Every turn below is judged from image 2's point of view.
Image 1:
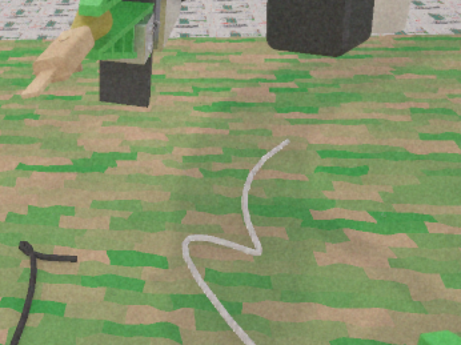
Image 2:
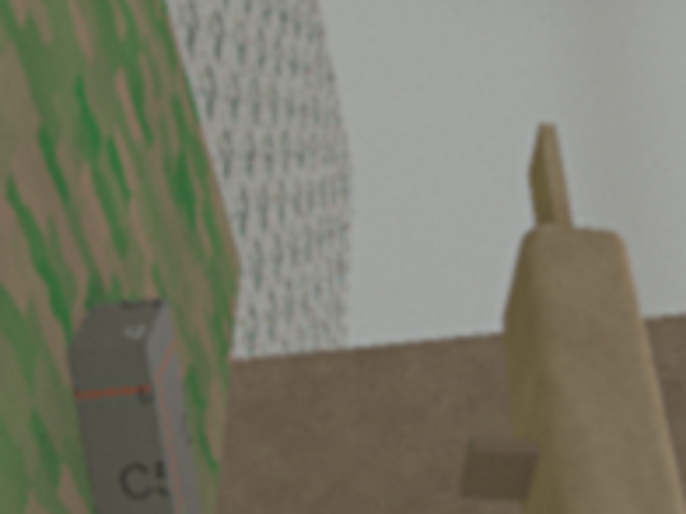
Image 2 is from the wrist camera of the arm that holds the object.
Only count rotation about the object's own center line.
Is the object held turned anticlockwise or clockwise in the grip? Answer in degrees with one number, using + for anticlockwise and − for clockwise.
-18.6
